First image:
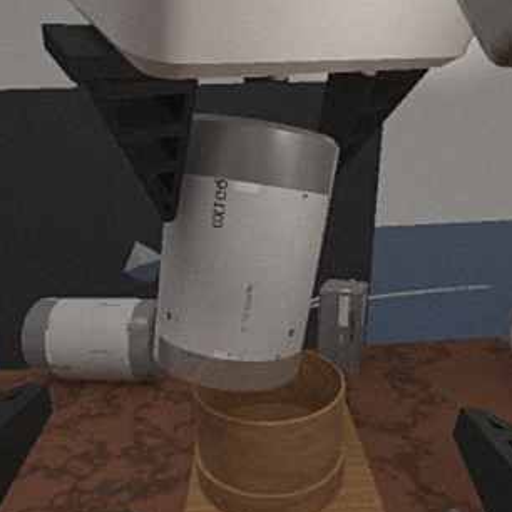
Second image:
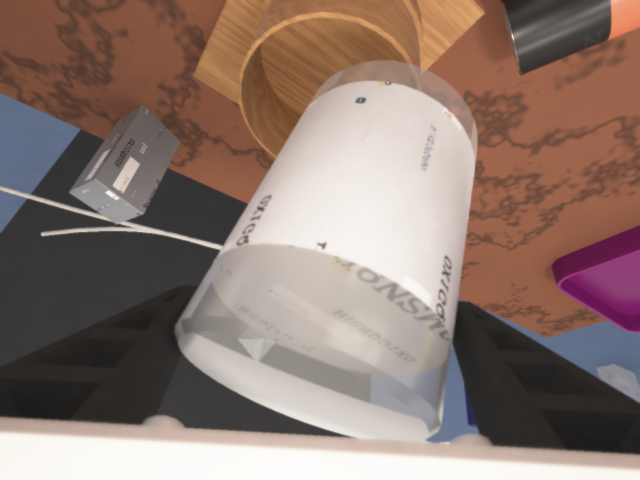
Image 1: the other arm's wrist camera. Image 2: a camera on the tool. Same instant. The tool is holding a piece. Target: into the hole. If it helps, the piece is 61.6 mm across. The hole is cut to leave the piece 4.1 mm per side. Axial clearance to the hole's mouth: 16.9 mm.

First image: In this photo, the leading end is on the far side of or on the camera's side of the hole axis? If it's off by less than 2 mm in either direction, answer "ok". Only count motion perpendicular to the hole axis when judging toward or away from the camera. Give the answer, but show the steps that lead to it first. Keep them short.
The first image: leading end at (226, 363), hole at (268, 378)
The second image: leading end at (387, 141), hole at (328, 111)
Let g be the gap along the axis, d the offset away from the first image's camera, and s the offset to the right in the first image
s ≈ -18.8 mm
In the first image it looks 7.1 mm out along the axis: 0.86 g + 0.5 d + 0.03 s = 7.1
In the second image it looks 23.0 mm across the axis (right is positive): -0.44 d - 0.9 s = 23.0
Solving: g = 16.9 mm, d = -13.8 mm
So: Camera's side
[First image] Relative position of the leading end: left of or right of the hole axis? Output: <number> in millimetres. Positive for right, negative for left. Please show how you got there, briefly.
Leading end at (226, 363), hole at (268, 378)
Gap along the axis ≈ 16.9 mm
Pushed straight in, it lands at (228, 396)
Its miss has a component of 40.5 px left
Scale that way ≈ 2.16 px/mm
Offset = 40.5 / 2.16 = 18.8 mm
So: -18.8
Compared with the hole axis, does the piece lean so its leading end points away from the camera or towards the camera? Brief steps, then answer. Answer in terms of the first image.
If it were straight, the piece would be seen about 62° from end-on
It's seen about 68° from end-on
Its tail end leans 68 - 62 = 6° away from the camera, so its leading end points towards the camera
So: Towards
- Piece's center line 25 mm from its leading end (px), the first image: (233, 307)
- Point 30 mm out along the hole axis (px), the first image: (266, 320)
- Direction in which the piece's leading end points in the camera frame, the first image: [-0.14, 0.94, 0.31]
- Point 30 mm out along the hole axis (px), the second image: (319, 163)
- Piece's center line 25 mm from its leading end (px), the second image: (370, 188)
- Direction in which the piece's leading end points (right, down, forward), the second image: [0.31, -0.76, 0.57]
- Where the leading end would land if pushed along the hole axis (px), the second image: (388, 113)
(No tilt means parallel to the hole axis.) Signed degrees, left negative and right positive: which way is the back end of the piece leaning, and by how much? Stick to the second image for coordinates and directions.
-12°
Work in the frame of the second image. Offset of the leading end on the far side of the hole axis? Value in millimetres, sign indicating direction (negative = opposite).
-1.3
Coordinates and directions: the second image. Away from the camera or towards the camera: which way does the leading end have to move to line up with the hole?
Away
